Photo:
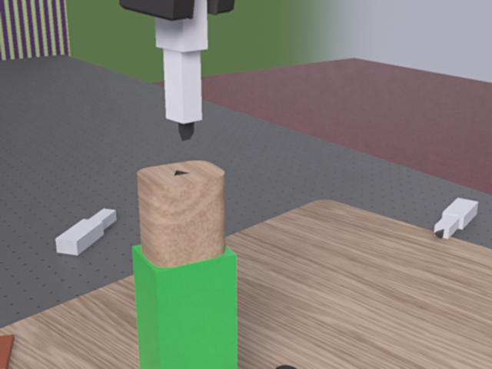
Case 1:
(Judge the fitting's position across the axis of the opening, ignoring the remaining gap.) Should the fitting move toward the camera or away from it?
toward

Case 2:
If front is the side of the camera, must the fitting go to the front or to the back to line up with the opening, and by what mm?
To the front, 3.2 mm.

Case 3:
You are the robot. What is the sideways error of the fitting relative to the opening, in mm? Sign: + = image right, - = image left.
+1.8 mm
